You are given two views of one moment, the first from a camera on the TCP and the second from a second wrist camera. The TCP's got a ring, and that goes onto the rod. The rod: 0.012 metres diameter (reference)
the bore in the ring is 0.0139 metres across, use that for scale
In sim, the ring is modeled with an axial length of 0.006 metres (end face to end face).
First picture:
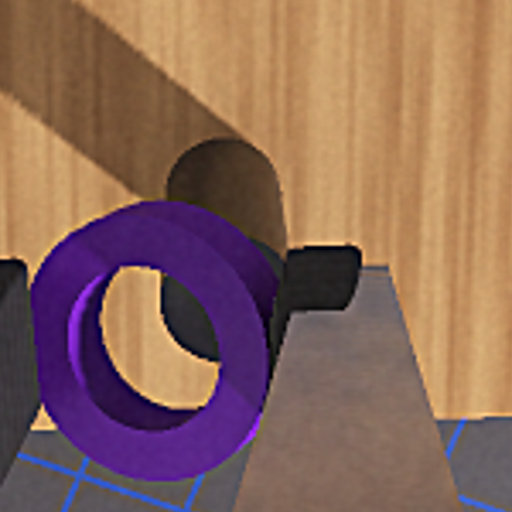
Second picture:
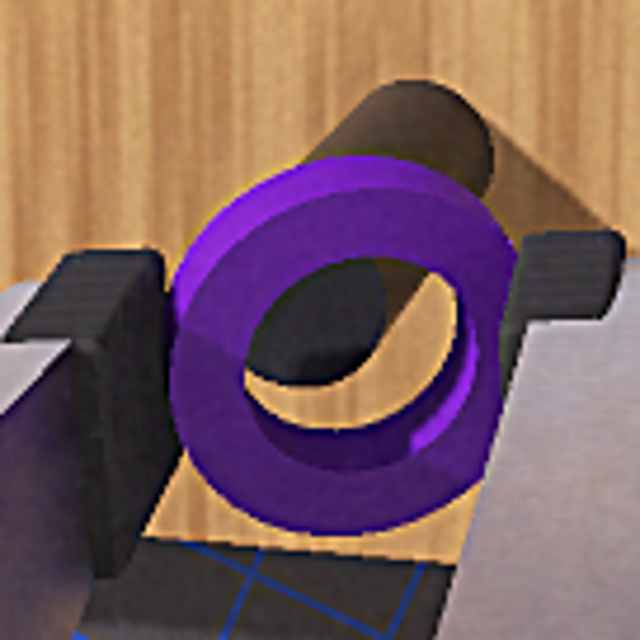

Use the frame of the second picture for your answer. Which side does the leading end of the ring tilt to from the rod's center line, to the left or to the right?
Left

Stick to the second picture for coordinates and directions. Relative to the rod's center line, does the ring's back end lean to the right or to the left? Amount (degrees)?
26° right

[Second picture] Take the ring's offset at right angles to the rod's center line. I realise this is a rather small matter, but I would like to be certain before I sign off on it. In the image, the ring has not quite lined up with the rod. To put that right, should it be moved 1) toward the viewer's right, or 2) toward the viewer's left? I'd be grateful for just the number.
2

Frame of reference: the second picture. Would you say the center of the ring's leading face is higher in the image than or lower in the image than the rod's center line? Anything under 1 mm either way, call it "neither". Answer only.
neither
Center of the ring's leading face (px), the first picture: (173, 329)
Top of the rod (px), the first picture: (228, 299)
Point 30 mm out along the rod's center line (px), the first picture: (236, 452)
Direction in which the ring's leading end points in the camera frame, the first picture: [0.32, -0.12, 0.94]
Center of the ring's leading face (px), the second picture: (345, 325)
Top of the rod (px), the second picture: (295, 300)
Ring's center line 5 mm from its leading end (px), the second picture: (360, 360)
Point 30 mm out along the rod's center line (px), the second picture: (121, 509)
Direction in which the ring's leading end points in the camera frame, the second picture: [-0.32, -0.26, 0.91]
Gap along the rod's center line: 5.0 mm
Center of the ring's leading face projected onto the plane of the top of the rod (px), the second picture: (367, 296)
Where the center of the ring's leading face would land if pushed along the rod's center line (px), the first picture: (174, 307)
